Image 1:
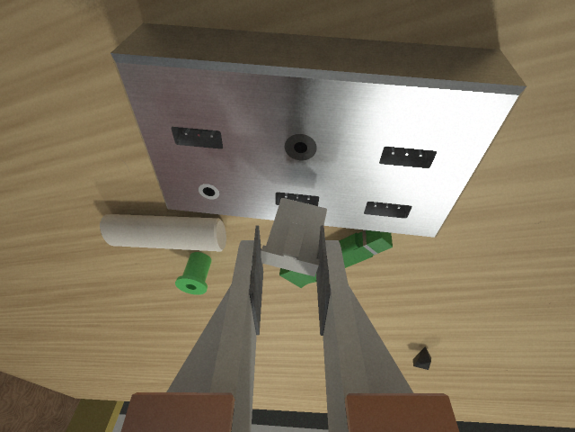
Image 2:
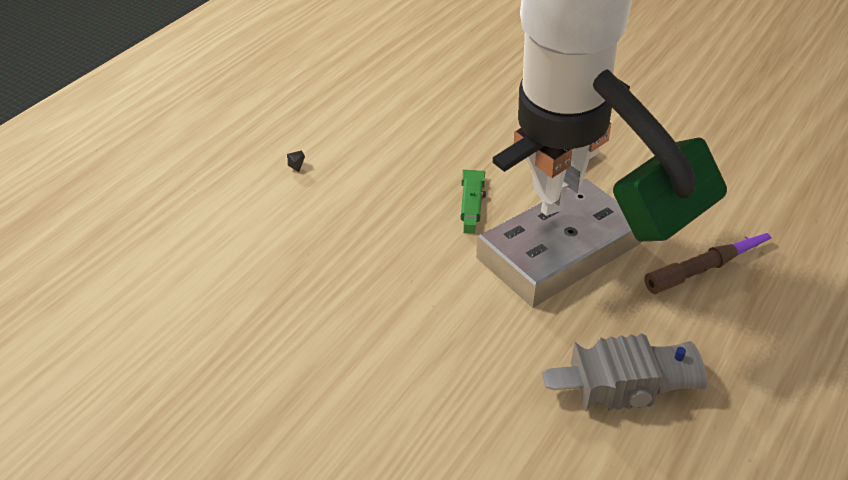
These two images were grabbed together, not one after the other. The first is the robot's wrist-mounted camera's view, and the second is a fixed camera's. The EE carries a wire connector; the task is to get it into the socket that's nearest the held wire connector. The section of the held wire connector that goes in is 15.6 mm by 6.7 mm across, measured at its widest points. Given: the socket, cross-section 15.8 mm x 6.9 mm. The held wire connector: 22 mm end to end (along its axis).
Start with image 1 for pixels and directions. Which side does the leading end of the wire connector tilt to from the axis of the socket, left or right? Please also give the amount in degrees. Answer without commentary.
Right, 6.3°

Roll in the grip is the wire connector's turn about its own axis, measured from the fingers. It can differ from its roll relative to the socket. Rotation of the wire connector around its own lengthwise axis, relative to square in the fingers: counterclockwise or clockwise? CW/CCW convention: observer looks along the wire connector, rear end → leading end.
Clockwise

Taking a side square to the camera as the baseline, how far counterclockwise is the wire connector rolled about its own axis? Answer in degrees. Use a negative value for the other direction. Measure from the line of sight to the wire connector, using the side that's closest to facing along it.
+1.6

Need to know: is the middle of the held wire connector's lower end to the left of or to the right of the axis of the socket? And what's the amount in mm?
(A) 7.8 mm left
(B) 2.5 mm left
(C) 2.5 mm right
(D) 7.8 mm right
C

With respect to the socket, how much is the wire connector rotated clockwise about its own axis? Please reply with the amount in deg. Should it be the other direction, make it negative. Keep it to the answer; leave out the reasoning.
+4.6

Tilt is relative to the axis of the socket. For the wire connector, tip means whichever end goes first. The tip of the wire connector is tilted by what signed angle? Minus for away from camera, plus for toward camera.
+3.2°

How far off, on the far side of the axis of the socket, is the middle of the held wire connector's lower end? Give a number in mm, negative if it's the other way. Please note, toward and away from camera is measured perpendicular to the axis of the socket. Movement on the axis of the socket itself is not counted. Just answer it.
-5.4

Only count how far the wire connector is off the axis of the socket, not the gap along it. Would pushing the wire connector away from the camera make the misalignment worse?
No
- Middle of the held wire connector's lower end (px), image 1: (303, 208)
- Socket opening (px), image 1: (296, 200)
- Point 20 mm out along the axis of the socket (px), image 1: (290, 244)
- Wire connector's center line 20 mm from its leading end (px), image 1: (289, 258)
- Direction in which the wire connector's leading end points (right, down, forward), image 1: [0.23, -0.76, 0.60]
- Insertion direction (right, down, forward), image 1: [0.11, -0.75, 0.65]
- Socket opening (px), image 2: (548, 213)
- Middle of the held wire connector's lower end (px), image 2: (551, 210)
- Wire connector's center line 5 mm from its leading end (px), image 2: (552, 205)
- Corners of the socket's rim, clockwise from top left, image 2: (536, 215), (552, 207), (559, 212), (543, 220)
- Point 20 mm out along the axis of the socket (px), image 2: (551, 193)
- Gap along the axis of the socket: 8.4 mm
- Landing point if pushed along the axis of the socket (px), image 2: (550, 219)
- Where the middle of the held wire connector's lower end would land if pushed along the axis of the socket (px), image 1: (305, 191)

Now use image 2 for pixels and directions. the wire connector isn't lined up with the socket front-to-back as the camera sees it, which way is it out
forward, toward the camera

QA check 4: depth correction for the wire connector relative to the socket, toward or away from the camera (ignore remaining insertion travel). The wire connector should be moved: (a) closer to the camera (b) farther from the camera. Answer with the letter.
b
